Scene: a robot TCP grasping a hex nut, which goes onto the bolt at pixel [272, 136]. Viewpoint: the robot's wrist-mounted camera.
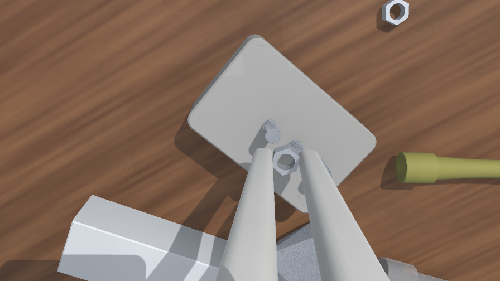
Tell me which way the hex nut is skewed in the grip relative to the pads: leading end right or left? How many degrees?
0°
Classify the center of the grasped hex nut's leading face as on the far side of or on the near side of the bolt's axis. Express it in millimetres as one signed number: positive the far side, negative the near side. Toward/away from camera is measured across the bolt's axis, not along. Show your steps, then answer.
Leading end at (285, 157), bolt at (272, 136)
Gap along the axis ≈ 0.5 mm
Pushed straight on, it lands at (285, 156)
Its miss has a component of 22.8 px to the far side
Scale that way ≈ 2.47 px/mm
Offset = 22.8 / 2.47 = 9.2 mm
Answer: +9.2
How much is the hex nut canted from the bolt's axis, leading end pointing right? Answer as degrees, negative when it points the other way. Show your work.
Leading end at (285, 157)
10 mm back along its center line: (286, 167)
If it were straight, that would be at (288, 166)
The difference has a component of 1.9 px left
At about 2.79 px/mm, that's 1.9 / 2.79 = 0.7 mm
Its tail end leans asin(0.7 / 10) = 4° that way, so its leading end points right
Answer: +4
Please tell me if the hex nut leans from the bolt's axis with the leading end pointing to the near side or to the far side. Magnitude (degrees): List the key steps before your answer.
Leading end at (285, 157)
10 mm back along its center line: (286, 167)
If it were straight, that would be at (288, 166)
The difference has a component of 0.0 px to the near side
At about 2.57 px/mm, that's 0.0 / 2.57 = 0.0 mm
Its tail end leans asin(0.0 / 10) = 0° that way
Answer: 0°
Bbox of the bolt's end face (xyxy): [265, 129, 280, 143]
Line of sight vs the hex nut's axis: 22°
